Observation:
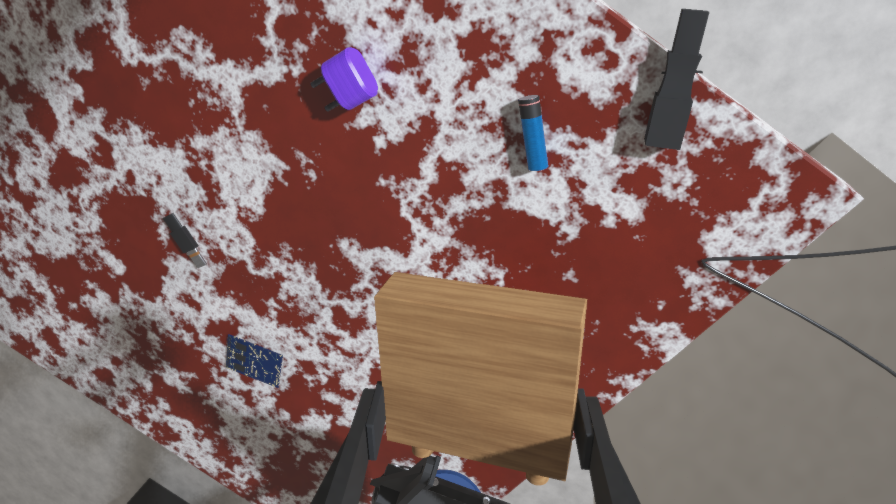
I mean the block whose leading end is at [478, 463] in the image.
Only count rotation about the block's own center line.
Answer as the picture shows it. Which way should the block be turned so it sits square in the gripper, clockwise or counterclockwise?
Counterclockwise
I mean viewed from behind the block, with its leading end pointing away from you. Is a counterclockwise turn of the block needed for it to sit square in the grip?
Yes
